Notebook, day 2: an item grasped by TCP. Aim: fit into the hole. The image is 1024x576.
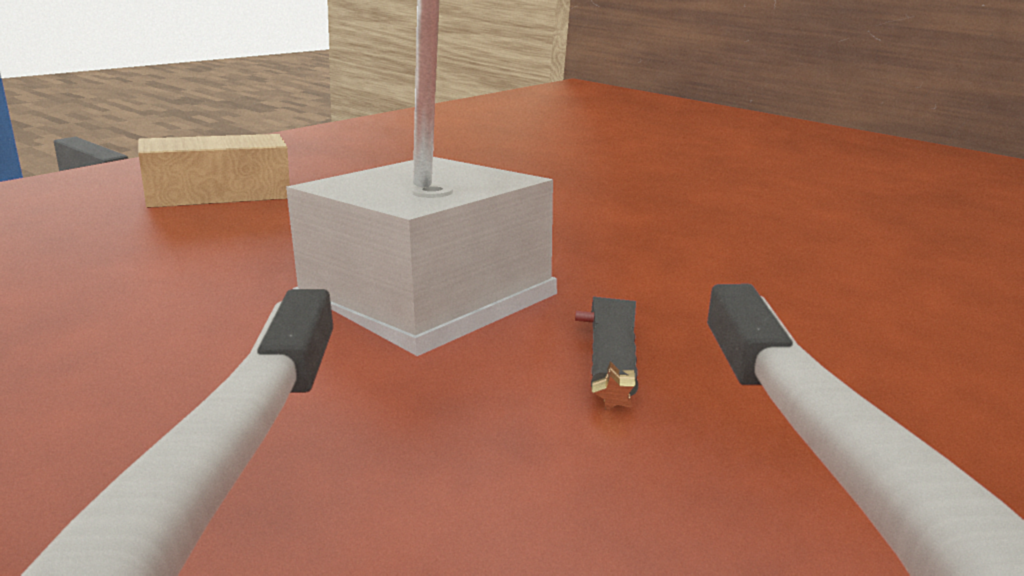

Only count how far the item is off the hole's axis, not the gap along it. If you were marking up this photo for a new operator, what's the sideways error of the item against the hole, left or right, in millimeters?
Left, 3.6 mm

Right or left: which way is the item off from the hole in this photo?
It's off to the left.

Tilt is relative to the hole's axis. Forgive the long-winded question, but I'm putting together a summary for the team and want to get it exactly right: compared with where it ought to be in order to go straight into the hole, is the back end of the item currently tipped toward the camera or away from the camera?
Toward

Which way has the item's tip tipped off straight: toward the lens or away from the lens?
Away from the lens, by 19°.

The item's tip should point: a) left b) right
b

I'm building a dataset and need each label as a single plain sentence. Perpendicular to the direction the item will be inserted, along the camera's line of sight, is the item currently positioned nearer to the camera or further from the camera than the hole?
It is positioned further from the camera.
